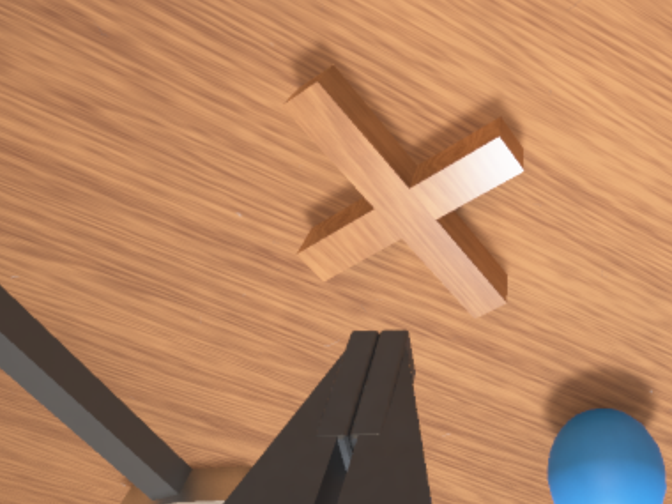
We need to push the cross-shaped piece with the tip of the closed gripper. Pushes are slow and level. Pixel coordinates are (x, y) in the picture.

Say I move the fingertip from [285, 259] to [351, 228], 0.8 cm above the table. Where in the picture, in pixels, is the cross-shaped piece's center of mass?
[409, 201]

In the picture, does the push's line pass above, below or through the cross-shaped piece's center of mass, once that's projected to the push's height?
Through it

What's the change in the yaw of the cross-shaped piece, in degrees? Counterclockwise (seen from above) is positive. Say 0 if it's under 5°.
0
